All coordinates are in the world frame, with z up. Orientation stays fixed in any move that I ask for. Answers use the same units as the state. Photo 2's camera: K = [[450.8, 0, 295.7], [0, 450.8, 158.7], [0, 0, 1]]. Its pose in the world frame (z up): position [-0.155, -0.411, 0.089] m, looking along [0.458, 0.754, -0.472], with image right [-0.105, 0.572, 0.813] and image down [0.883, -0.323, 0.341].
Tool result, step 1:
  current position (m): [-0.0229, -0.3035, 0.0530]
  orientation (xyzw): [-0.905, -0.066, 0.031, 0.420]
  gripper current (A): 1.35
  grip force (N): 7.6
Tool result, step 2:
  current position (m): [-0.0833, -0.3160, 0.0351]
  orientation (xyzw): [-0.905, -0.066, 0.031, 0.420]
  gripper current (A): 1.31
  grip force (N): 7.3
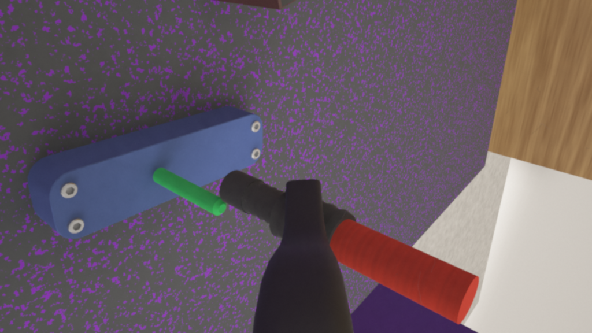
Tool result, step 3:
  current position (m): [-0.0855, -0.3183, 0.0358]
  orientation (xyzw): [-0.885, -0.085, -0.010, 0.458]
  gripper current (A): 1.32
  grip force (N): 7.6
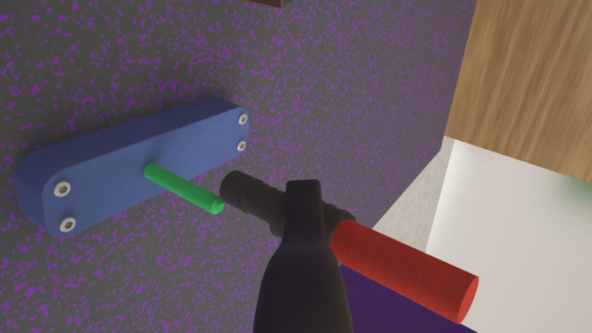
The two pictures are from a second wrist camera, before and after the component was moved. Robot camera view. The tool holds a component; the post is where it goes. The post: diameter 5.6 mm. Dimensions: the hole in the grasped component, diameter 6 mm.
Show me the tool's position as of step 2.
[-0.0833, -0.3160, 0.0351]
